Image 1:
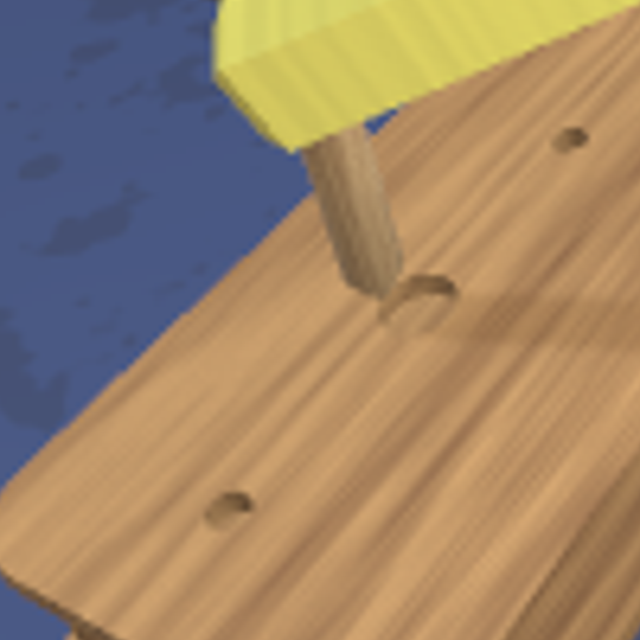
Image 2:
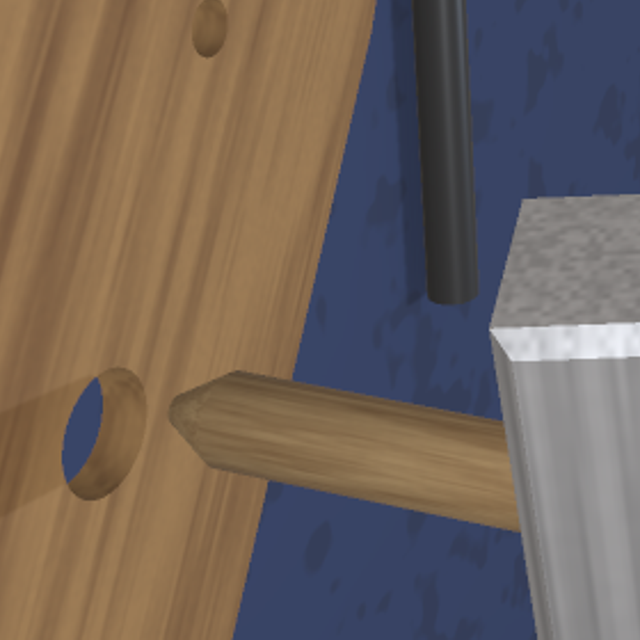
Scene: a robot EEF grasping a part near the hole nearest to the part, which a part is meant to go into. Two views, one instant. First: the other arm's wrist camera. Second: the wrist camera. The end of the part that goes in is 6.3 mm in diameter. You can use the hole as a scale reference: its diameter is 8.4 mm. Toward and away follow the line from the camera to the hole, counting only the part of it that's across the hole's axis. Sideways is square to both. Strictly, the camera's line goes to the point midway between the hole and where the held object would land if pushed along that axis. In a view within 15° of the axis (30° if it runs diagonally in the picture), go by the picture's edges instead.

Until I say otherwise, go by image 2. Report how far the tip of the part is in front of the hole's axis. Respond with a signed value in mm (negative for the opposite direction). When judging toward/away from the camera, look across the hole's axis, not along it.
-2.3
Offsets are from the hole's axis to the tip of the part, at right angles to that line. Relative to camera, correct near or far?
Near
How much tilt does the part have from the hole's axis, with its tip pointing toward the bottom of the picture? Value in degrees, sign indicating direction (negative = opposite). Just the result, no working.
-2
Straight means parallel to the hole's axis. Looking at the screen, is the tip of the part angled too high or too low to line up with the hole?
Too high
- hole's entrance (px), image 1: (418, 304)
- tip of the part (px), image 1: (381, 292)
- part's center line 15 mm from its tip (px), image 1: (349, 190)
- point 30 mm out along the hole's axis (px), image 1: (357, 102)
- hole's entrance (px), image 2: (106, 433)
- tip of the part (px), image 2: (176, 409)
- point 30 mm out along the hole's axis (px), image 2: (534, 506)
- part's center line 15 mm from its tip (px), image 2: (383, 450)
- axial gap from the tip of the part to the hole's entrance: 3.1 mm
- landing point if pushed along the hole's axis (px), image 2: (135, 402)
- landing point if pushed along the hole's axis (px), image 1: (387, 311)
